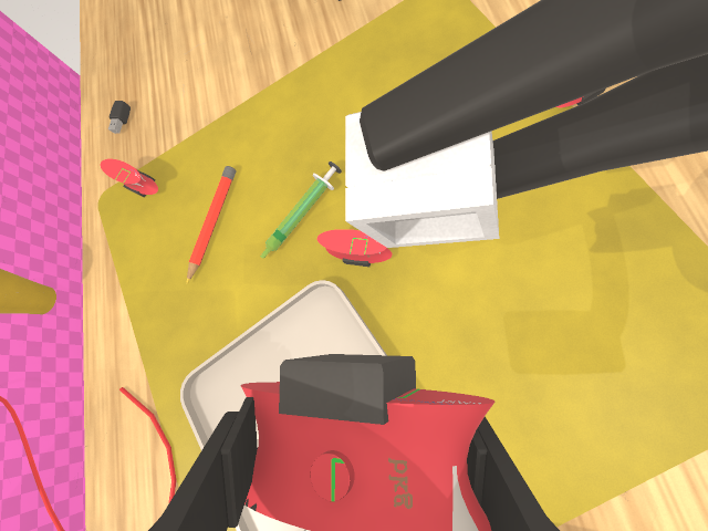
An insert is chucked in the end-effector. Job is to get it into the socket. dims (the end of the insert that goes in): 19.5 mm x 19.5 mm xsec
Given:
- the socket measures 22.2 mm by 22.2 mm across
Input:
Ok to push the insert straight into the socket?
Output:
No. Shift the insert 16.3 mm to the right and 10.7 mm further from the camera. Then slide it straight in.
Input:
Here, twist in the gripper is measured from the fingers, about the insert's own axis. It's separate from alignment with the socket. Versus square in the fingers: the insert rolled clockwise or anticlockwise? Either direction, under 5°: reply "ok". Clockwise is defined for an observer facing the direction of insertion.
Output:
anticlockwise
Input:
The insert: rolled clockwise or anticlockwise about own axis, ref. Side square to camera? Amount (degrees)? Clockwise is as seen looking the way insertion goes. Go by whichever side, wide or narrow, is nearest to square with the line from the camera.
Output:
anticlockwise, 24.3°
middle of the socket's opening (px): [429, 230]
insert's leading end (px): [352, 358]
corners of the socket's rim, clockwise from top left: [366, 223], [476, 211], [484, 237], [395, 244]
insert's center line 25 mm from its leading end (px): [352, 499]
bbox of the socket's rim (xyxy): [366, 211, 484, 244]
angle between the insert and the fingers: 67.1°
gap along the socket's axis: 27.4 mm
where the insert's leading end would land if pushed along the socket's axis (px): [352, 219]
